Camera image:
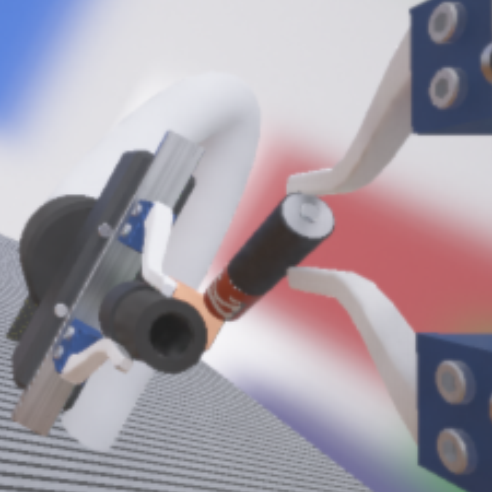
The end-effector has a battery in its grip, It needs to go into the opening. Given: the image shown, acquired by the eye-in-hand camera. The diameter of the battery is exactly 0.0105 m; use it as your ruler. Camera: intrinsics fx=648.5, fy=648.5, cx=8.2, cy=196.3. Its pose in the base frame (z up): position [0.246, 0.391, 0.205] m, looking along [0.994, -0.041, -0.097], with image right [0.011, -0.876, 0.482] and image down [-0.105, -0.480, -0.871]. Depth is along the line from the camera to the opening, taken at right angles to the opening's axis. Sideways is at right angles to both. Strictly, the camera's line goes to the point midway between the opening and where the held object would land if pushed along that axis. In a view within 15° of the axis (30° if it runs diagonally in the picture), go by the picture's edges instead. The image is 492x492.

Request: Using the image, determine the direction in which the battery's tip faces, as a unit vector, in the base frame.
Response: [0.80, -0.22, -0.56]

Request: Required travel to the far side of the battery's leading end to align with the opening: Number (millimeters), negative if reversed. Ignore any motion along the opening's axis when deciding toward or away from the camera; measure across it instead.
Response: -4.8

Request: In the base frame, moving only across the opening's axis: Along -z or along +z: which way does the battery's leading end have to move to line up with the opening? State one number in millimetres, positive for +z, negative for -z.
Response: -13.1

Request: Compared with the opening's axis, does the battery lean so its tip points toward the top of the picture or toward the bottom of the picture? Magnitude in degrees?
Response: 26° down

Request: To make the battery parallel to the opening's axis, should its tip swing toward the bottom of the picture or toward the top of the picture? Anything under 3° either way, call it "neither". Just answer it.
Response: up

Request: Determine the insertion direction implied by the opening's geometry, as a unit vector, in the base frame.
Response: [0.98, 0.00, -0.17]
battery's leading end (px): (224, 302)
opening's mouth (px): (171, 336)
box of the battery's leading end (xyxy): [203, 282, 244, 321]
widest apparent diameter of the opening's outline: 43 px
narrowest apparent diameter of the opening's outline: 41 px
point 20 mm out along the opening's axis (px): (199, 350)
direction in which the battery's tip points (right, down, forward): [-0.07, 0.51, 0.86]
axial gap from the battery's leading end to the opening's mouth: 12.5 mm
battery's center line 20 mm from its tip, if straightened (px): (261, 312)
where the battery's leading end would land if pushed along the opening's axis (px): (204, 296)
